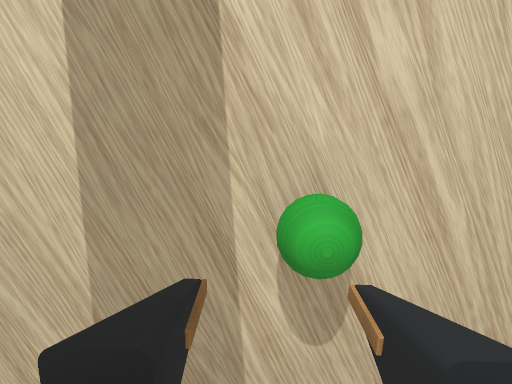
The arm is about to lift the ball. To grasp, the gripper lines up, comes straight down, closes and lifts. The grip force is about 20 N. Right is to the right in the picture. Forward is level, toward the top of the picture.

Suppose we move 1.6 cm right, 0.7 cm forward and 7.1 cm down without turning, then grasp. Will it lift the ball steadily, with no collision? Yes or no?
No

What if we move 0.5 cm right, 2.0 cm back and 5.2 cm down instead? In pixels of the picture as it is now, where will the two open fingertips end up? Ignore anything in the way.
(231, 269) and (328, 273)

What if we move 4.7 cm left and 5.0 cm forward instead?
(65, 154) and (221, 160)

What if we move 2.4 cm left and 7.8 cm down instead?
(188, 221) and (275, 224)

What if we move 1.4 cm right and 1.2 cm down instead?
(244, 271) and (373, 275)
